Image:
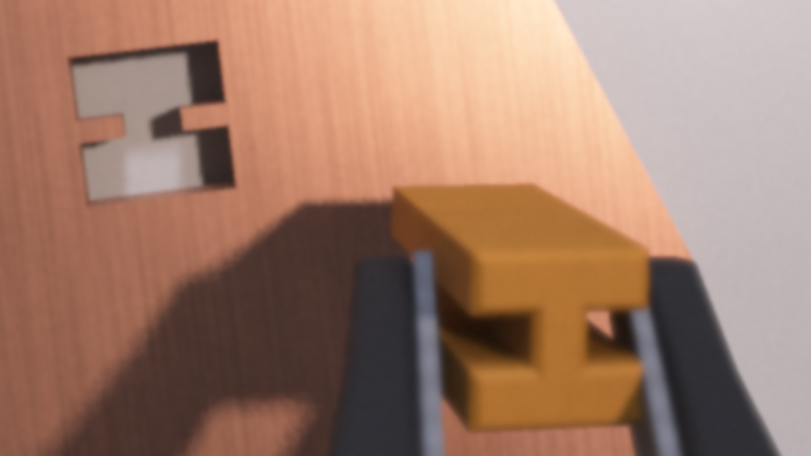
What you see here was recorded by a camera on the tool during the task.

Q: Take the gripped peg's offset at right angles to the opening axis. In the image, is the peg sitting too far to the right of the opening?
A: Yes
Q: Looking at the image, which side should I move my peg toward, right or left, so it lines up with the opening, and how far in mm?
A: Left, 23.5 mm
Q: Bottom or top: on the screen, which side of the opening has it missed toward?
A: bottom
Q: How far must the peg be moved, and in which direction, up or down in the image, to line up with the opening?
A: 9.5 mm up
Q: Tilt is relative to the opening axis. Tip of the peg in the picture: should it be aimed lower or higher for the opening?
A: lower
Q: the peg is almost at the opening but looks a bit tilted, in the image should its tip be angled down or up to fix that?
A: its tip should be angled down.
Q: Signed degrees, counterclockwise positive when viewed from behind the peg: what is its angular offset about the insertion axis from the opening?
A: -7
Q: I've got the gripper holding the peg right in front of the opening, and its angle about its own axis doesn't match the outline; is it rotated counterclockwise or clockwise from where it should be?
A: It's rotated 7° clockwise from where it should be.
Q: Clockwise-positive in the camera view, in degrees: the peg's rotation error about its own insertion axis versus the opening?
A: 7°
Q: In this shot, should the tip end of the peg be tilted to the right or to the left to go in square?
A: It should be tilted to the right.
